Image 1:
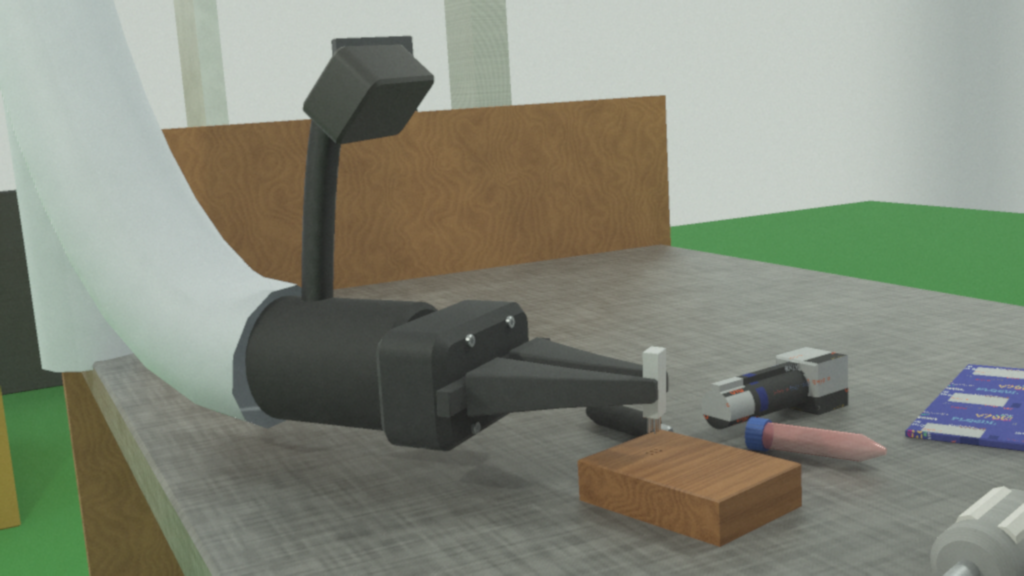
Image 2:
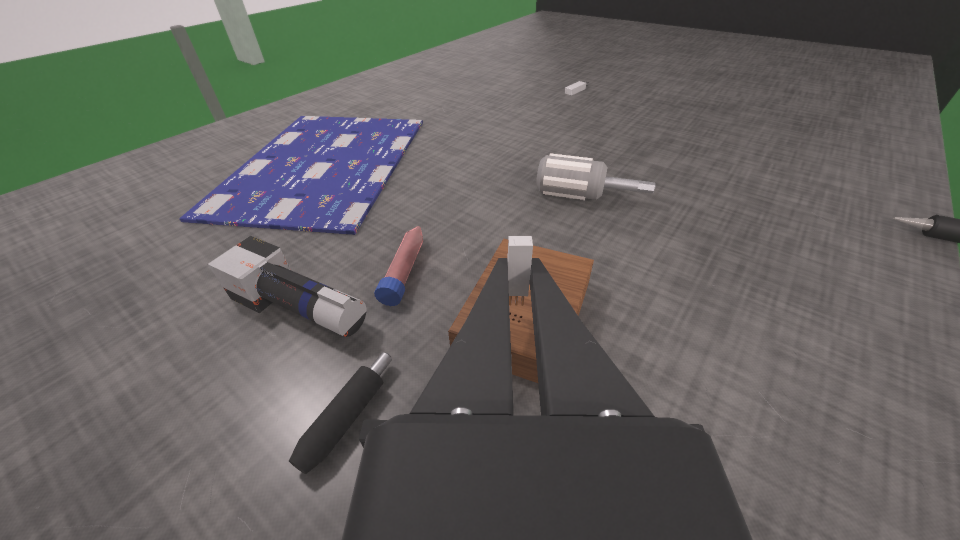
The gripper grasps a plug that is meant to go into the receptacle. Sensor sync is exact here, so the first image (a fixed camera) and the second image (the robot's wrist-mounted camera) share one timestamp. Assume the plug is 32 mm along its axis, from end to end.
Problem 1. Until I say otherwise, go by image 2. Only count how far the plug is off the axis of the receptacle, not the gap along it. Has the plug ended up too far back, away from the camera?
Yes
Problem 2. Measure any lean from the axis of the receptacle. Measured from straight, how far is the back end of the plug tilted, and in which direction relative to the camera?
3°, away from the camera
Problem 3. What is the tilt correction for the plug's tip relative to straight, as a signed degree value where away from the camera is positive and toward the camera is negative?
+3°
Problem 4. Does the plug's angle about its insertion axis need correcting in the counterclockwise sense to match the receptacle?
No.
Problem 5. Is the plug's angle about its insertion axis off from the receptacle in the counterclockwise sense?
Yes.
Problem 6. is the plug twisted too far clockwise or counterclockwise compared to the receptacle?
counterclockwise
